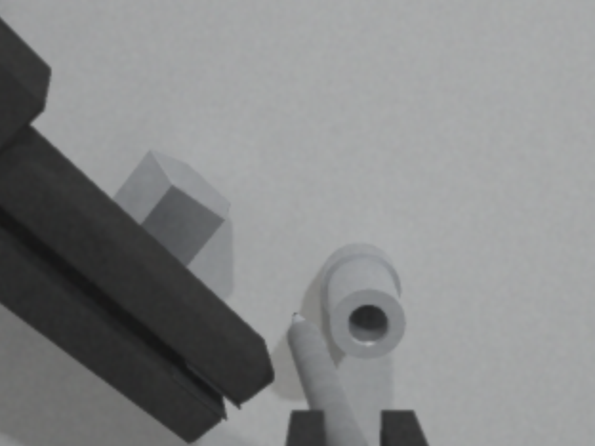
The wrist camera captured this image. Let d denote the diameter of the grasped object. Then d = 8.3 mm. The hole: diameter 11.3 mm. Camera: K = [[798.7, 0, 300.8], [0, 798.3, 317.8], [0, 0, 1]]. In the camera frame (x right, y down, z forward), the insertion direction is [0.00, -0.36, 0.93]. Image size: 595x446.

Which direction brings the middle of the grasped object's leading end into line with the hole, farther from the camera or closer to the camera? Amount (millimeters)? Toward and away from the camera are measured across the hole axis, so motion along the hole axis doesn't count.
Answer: 9.3 mm farther
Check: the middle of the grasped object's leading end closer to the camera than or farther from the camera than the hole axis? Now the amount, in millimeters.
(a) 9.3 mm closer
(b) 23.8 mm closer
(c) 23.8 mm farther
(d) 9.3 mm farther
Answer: a
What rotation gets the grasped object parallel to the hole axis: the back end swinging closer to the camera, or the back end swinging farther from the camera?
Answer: closer
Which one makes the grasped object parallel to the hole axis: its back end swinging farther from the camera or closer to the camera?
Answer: closer
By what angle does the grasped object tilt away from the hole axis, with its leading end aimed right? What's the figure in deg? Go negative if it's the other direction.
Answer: -8
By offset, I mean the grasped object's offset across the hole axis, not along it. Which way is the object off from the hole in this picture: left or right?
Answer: left
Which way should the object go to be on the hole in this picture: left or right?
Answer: right
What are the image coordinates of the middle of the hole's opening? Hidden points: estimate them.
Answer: (368, 324)
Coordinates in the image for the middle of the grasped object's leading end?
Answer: (294, 313)
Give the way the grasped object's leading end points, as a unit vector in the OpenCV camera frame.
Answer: [-0.14, -0.37, 0.92]
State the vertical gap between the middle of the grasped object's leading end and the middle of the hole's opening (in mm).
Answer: 10.4
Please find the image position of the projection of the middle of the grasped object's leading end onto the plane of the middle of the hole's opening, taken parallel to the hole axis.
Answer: (295, 300)
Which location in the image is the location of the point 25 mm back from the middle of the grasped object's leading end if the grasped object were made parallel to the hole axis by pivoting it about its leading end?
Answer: (294, 351)
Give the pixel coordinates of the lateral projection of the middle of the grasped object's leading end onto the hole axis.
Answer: (371, 338)
